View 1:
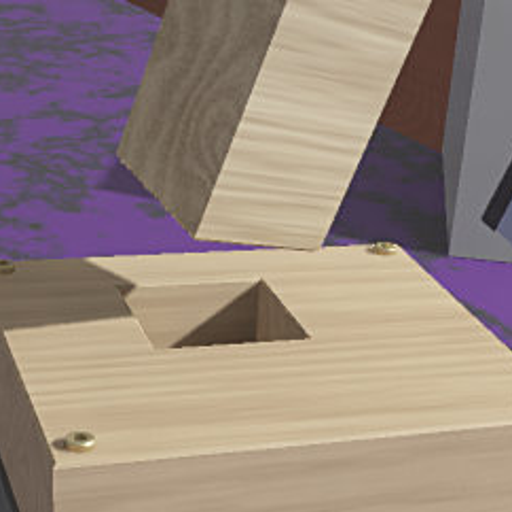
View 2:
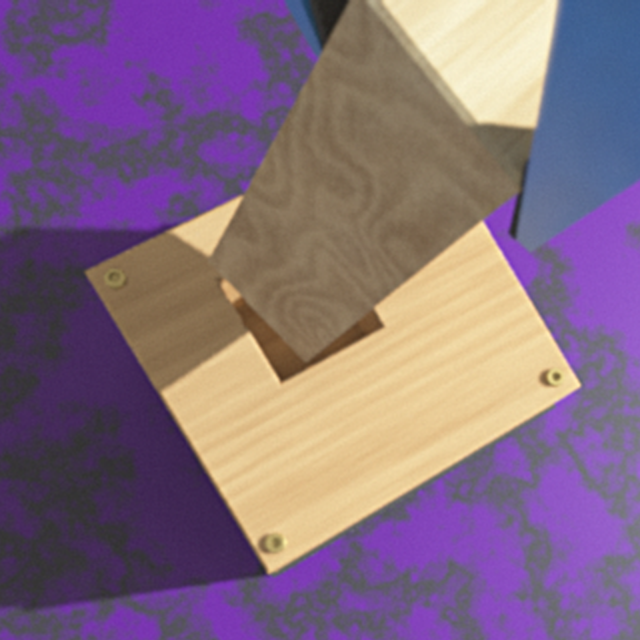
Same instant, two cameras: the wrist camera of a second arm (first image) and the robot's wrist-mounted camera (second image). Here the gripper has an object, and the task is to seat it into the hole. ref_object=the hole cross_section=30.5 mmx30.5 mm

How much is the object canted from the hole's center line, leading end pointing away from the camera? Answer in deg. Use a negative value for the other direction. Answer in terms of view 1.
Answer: 2.8

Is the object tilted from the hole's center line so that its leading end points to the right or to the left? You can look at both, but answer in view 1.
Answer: Left

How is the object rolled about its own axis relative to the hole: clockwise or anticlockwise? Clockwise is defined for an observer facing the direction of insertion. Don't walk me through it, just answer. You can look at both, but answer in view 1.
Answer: Anticlockwise

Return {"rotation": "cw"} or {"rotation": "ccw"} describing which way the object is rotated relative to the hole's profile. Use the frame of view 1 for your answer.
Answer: {"rotation": "ccw"}
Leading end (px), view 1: (216, 206)
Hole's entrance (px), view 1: (210, 311)
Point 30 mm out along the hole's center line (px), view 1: (217, 160)
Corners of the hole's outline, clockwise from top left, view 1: (117, 285), (259, 278), (308, 337), (155, 348)
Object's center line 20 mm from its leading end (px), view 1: (255, 109)
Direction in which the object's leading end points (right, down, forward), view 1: [-0.40, 0.75, 0.53]
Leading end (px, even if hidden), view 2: (300, 274)
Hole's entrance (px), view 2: (301, 303)
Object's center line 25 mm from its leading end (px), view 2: (337, 232)
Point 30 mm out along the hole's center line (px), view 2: (298, 260)
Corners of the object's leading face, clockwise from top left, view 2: (212, 263), (297, 191), (380, 283), (304, 358)
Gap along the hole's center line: 21.2 mm
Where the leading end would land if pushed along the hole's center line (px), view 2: (302, 302)
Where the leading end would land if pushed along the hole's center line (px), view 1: (212, 311)

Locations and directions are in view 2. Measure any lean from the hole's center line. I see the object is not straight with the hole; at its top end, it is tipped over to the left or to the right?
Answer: It is tipped to the right.
